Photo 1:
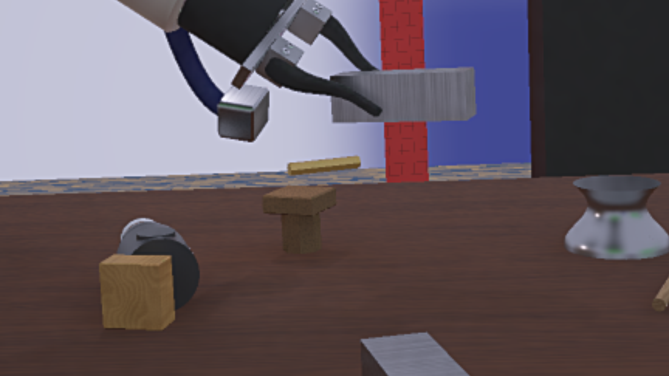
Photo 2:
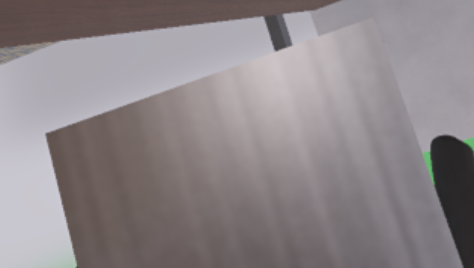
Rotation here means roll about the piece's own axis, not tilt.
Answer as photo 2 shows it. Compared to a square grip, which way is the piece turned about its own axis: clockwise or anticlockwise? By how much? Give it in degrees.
Anticlockwise, 19 degrees
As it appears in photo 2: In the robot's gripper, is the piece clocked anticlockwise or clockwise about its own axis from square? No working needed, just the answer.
Anticlockwise
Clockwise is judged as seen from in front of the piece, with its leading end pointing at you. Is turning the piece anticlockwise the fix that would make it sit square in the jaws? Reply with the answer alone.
Yes
